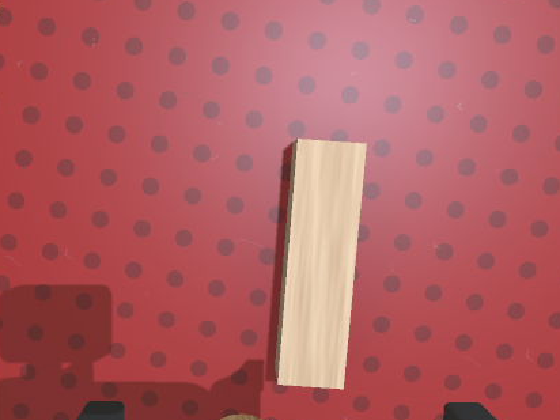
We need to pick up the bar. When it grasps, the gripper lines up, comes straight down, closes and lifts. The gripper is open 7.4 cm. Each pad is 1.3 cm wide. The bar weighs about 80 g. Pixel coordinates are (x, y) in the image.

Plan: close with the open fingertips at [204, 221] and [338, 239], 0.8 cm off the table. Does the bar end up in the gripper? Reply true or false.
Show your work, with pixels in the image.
Way in: a finger hits the bar at [355, 259].
Answer: false
